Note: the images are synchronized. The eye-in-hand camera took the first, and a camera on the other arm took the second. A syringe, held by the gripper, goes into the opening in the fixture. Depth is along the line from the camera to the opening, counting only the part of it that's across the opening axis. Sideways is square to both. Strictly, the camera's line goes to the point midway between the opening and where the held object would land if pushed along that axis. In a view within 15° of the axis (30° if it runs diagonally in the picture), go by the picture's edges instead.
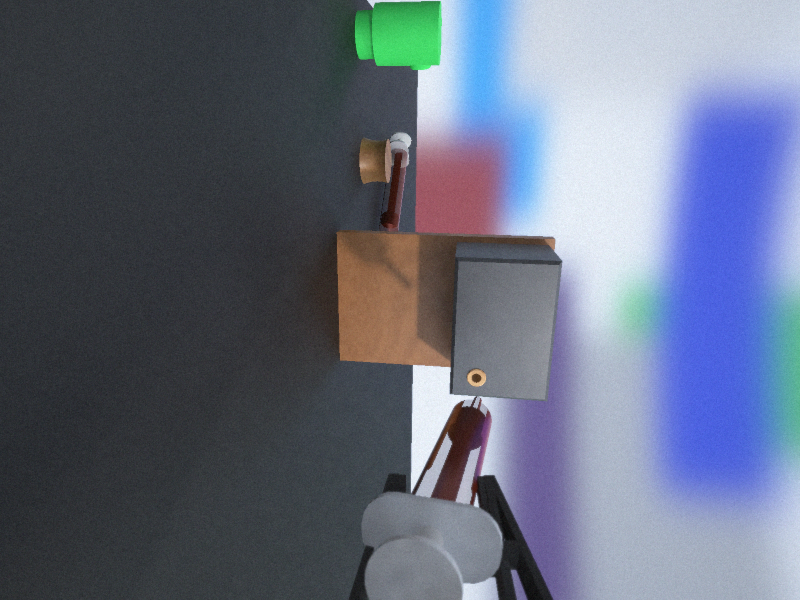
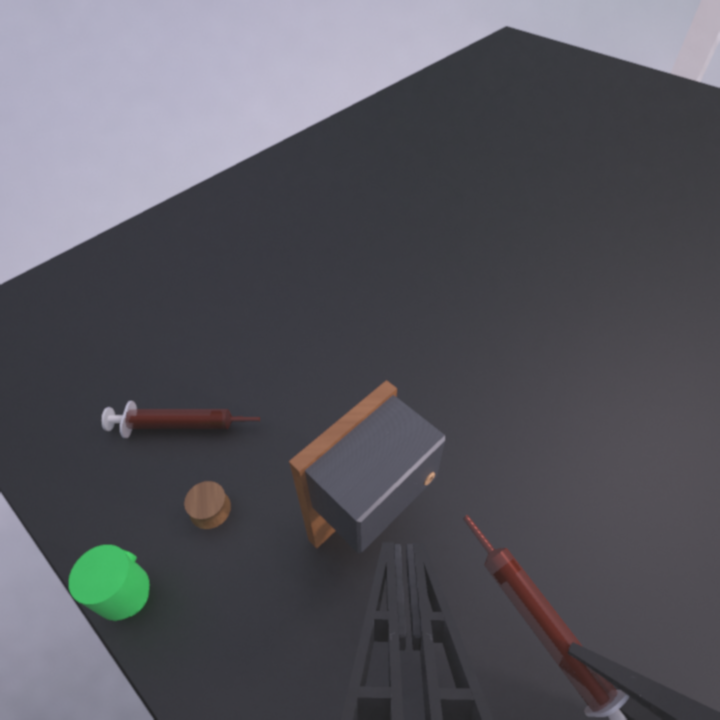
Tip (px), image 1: [477, 400]
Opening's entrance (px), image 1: [476, 378]
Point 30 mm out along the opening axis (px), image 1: [477, 411]
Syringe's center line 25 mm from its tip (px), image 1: [470, 420]
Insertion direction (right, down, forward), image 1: [0.13, -0.28, 0.95]
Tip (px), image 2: [465, 516]
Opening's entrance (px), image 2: [430, 479]
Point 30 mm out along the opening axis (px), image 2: [474, 516]
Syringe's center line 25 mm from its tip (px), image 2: [497, 558]
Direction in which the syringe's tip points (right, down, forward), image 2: [-0.55, -0.72, 0.43]
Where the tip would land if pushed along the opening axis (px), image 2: [426, 483]
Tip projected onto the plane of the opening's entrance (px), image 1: [476, 371]

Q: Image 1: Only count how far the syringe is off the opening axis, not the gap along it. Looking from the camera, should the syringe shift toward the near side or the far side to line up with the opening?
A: Far side

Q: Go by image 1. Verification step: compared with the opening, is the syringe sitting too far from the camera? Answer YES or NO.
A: NO

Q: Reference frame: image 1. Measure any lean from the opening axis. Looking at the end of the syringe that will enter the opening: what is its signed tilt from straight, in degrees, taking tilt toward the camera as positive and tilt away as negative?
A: -12°

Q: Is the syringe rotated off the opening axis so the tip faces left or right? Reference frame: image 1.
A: Right

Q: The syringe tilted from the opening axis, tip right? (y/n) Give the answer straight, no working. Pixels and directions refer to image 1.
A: Yes
